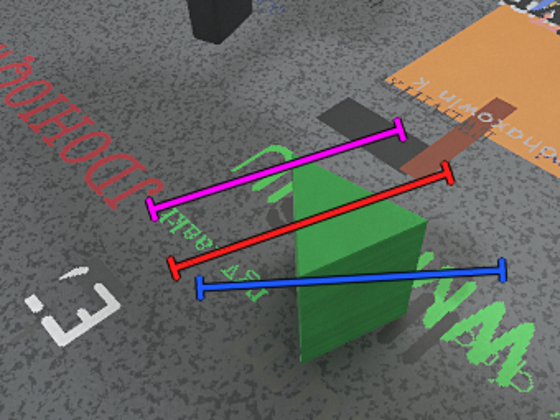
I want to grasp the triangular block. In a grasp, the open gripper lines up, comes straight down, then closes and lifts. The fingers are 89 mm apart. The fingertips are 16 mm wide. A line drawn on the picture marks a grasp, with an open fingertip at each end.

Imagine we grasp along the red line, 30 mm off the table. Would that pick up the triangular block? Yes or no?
Yes
